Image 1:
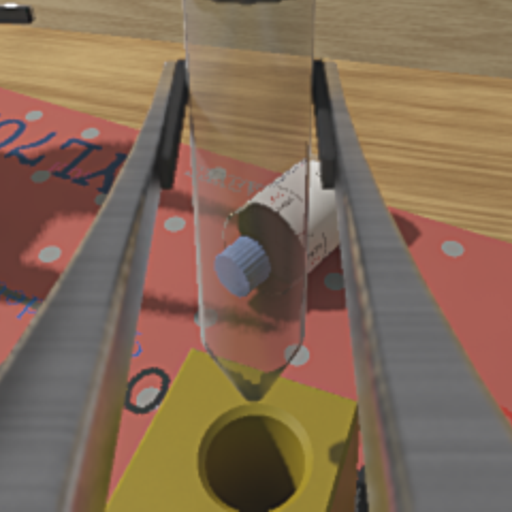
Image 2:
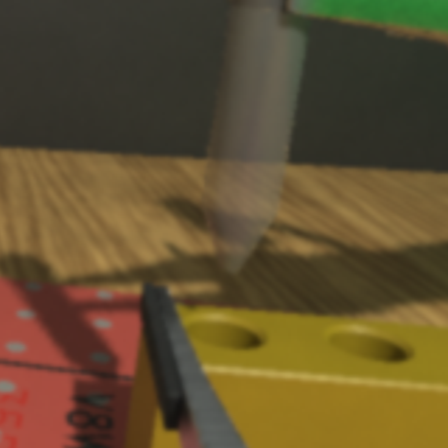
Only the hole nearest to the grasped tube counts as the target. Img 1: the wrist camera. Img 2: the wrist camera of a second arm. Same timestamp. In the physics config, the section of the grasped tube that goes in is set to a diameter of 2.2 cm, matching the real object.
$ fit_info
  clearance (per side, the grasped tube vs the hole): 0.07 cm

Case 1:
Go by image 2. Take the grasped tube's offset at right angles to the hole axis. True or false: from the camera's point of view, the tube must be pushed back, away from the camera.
True

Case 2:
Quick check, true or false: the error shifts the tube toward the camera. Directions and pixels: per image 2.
True

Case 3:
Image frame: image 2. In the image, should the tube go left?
No

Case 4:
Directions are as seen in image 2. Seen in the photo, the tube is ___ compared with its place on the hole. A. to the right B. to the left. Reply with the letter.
B
